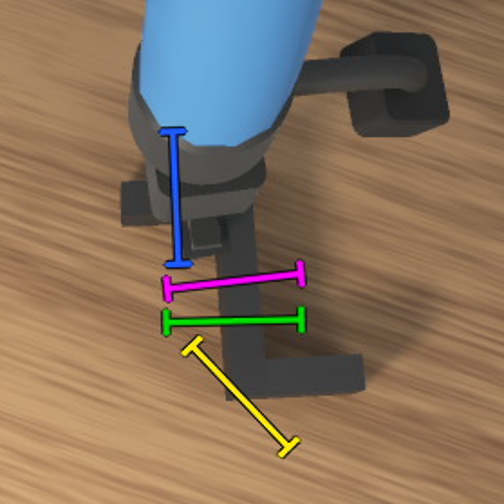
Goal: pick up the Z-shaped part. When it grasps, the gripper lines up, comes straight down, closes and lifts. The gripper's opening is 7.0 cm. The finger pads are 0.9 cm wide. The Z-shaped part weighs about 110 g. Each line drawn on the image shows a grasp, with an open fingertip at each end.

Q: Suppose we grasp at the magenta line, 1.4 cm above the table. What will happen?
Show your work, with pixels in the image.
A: Open fingertips: (167, 289) and (300, 273)
Way in: clear.
The fingers overlap it by 1.9 cm from their tips.
Width at the pads: 1.8 cm
Once gripped, the pads press on it head-on.
Weight: about 110 g
Center of mass: (238, 288), 0.4 cm horizontally from the middle of where it's gripped
The pads can hold that.
Answer: It's held firmly, and lifts cleanly.
